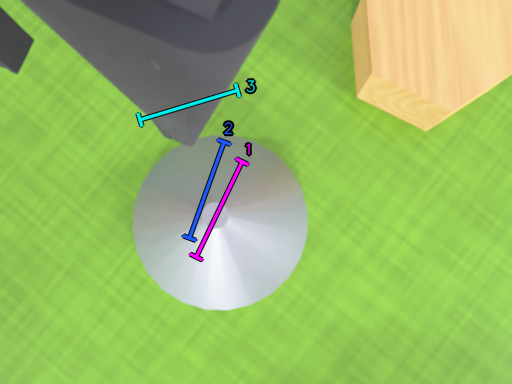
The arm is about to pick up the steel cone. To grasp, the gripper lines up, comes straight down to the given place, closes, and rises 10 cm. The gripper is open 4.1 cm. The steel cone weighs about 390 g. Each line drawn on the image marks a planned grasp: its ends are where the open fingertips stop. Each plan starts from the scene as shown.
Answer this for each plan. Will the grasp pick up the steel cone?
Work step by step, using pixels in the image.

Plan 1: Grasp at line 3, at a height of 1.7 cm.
Open fingertips: (139, 119) and (237, 90)
Way in: clear.
Between the pads: nothing. They close 2.2 cm to the side of it.
Answer: No

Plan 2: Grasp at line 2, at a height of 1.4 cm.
Open fingertips: (189, 238) and (224, 142)
Way in: a finger hits the steel cone at (197, 242).
Answer: No
